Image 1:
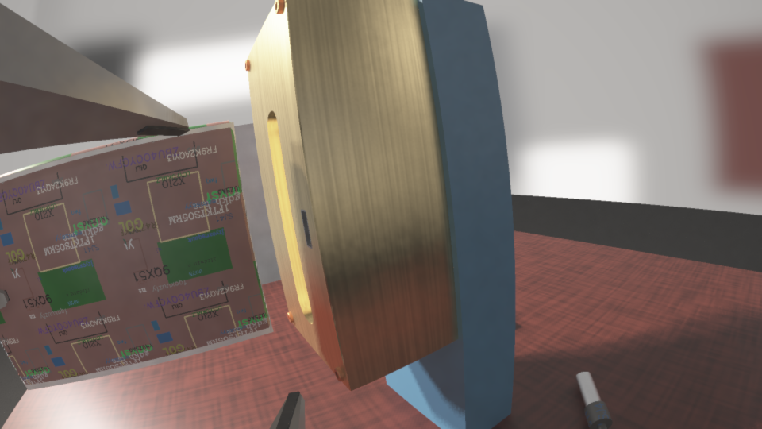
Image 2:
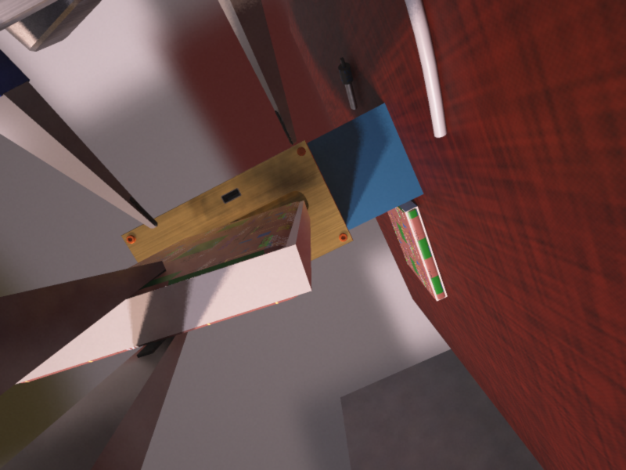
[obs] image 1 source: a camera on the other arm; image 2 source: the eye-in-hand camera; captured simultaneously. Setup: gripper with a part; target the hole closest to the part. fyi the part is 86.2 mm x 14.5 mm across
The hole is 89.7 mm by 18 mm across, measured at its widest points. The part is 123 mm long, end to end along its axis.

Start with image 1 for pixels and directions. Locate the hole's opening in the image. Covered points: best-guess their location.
(287, 221)

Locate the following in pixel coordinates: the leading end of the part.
(248, 231)

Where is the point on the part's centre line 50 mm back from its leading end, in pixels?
(127, 260)

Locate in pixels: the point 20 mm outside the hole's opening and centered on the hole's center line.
(239, 232)

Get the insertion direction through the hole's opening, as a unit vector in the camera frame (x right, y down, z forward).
[0.85, -0.20, 0.49]

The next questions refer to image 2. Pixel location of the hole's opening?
(248, 228)

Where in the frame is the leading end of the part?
(243, 231)

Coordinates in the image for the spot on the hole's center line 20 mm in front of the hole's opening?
(242, 233)

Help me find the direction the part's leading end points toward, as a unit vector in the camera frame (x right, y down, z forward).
[-0.01, -0.19, 0.98]

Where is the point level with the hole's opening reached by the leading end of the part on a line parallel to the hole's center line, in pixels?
(248, 226)

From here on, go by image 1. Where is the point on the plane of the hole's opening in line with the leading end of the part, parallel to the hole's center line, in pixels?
(288, 222)

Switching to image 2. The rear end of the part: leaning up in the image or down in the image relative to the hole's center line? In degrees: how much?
down, 1°

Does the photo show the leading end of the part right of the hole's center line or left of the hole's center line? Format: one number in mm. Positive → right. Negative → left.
-0.1

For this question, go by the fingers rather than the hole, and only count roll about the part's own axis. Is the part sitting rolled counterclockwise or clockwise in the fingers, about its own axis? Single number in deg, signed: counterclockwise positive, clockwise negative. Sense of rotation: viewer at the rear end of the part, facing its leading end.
0

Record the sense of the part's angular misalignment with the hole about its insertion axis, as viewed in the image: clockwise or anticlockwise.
clockwise

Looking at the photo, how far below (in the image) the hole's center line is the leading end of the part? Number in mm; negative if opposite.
-1.0

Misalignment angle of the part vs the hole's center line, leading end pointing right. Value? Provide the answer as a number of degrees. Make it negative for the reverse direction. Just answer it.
-1
